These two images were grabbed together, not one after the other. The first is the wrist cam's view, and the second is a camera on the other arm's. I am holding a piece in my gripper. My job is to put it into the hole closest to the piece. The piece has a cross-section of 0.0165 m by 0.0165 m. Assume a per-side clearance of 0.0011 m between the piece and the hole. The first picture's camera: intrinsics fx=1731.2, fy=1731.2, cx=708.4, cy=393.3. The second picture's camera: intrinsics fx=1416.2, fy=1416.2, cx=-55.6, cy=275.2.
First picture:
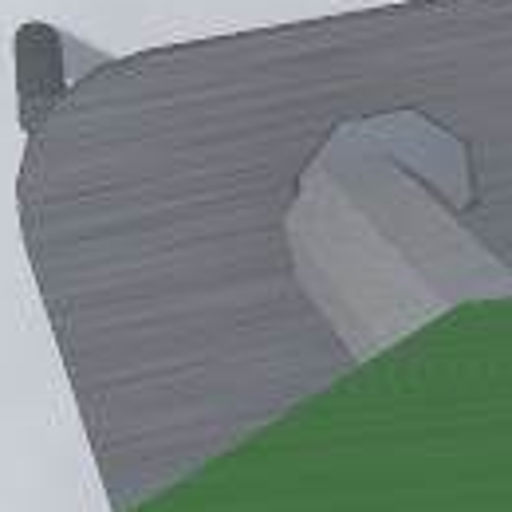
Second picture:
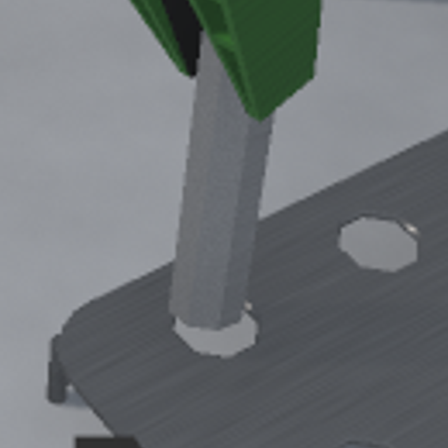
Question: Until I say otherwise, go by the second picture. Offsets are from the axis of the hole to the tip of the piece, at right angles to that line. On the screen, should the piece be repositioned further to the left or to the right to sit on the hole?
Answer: It should be repositioned further to the right.
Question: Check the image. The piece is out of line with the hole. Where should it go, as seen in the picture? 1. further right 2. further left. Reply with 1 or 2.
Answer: 1
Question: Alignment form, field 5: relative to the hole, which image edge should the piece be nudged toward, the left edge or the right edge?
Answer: Right edge
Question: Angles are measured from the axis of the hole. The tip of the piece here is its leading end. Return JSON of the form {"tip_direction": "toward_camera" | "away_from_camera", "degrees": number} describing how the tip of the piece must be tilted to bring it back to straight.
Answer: {"tip_direction": "away_from_camera", "degrees": 11.4}
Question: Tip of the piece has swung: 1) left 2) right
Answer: 2
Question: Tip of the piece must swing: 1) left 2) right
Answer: 1
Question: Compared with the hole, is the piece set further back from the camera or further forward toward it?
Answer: Further forward
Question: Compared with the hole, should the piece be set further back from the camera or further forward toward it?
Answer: Further back
